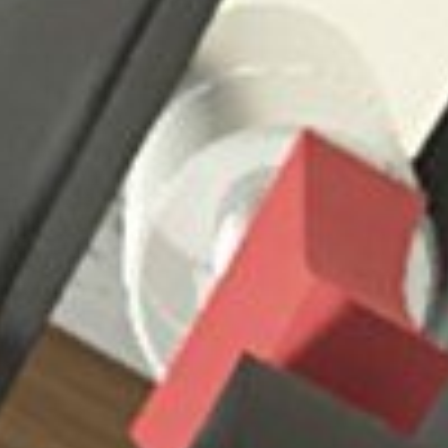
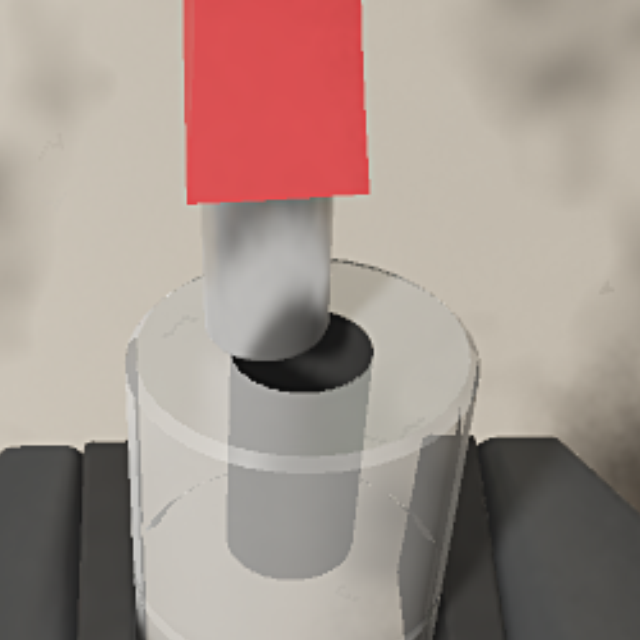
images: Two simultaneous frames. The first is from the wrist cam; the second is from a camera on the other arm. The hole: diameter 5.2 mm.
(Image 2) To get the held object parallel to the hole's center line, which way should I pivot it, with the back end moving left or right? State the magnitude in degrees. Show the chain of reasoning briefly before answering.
Tip at (266, 324)
10 mm back along its center line: (267, 52)
If it were straight, that would be at (278, 48)
The difference has a component of 10.5 px left
At about 32.15 px/mm, that's 10.5 / 32.15 = 0.3 mm
Its back end leans asin(0.3 / 10) = 2° that way, so its tip points right
Answer: right, 2 deg
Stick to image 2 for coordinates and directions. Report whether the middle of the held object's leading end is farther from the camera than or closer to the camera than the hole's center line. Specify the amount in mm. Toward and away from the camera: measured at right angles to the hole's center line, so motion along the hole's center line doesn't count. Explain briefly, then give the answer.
Image 2: tip at (266, 324), hole at (301, 349)
Image 1: tip at (272, 248), hole at (283, 286)
Let g be the gap along the axis, d the offset away from image 2's camera, and s the offset to the right in image 2
s ≈ -1.3 mm
In image 2 it looks 0.8 mm out along the axis: 0.82 g + 0.58 d + 0.01 s = 0.8
In image 1 it looks -1.6 mm out along the axis: 0.3 g - 0.68 d + 0.67 s = -1.6
Solving: g = 0.2 mm, d = 1.2 mm
Answer: farther, 1.2 mm
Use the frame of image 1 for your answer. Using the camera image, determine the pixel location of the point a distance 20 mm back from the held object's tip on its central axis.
(278, 419)
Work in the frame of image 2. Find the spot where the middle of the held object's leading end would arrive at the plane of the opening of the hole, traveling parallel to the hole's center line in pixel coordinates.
(266, 330)
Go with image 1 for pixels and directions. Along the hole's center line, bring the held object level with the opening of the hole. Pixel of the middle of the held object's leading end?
(272, 246)
